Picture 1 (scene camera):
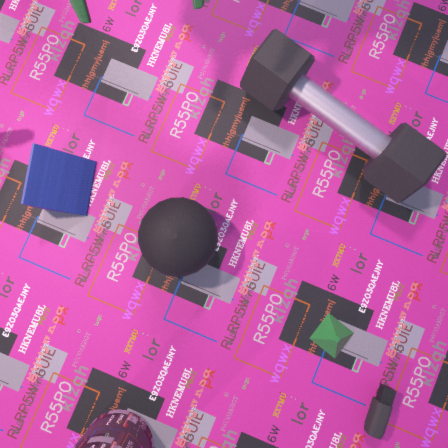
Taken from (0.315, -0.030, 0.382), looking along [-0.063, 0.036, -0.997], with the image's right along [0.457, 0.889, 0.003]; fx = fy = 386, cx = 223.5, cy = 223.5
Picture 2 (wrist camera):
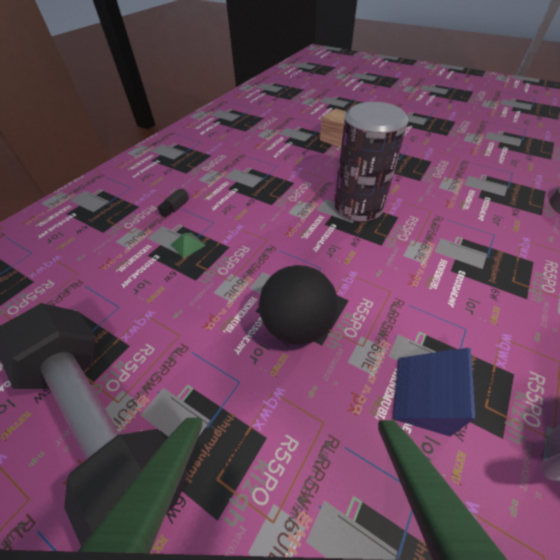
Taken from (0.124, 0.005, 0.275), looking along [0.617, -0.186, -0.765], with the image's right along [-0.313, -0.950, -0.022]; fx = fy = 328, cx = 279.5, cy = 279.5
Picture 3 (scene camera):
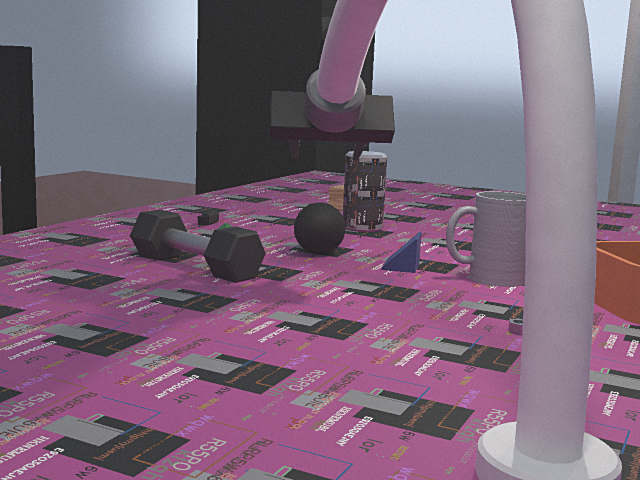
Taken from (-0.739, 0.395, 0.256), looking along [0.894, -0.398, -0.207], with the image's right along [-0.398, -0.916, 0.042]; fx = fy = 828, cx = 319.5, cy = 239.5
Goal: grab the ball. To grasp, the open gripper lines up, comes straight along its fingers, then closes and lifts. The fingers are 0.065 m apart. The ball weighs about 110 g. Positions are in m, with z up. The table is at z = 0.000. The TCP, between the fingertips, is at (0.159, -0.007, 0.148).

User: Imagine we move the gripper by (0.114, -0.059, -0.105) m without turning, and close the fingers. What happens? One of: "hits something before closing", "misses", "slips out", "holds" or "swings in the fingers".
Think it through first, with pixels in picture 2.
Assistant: Open fingertips: (273, 308) and (348, 308)
Their height above the table: 0.043 m
Way in: a finger hits the ball at (271, 311).
Answer: hits something before closing
